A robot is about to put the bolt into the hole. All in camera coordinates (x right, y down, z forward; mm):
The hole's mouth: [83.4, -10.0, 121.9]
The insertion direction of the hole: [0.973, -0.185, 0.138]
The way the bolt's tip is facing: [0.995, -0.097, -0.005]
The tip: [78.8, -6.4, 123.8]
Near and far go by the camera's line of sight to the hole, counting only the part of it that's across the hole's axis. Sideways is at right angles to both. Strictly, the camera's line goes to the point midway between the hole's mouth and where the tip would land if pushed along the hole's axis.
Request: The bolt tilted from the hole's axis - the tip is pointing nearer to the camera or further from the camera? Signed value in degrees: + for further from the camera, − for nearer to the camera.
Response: -8

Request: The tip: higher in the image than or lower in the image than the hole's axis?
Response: lower

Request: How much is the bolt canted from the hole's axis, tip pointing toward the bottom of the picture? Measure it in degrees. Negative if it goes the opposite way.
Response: 6

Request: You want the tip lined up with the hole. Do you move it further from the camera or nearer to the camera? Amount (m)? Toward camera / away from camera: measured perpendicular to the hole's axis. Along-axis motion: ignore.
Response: 0.003 m nearer
